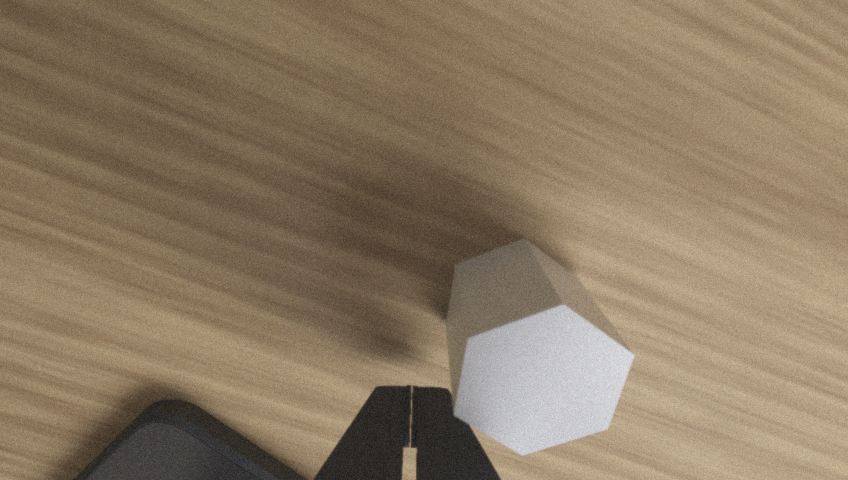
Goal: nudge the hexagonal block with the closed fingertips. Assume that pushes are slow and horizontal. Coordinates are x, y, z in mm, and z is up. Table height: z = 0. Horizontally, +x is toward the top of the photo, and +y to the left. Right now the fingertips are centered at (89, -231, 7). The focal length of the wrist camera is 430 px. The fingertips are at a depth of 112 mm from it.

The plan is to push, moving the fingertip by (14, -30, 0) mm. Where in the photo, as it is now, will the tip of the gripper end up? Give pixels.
(533, 348)

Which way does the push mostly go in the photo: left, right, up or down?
right

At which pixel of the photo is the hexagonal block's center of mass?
(523, 337)

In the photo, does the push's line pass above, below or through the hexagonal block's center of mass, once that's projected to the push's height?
Below it

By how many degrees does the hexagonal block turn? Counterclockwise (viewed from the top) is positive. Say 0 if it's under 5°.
53
